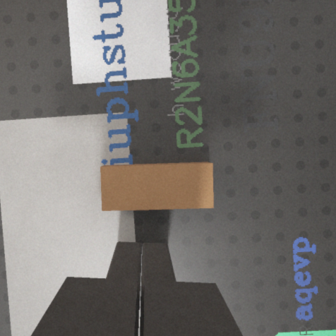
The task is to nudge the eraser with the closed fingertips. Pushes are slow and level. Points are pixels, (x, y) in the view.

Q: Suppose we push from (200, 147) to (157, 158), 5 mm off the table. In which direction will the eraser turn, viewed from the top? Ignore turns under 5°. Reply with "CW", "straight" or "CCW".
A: straight
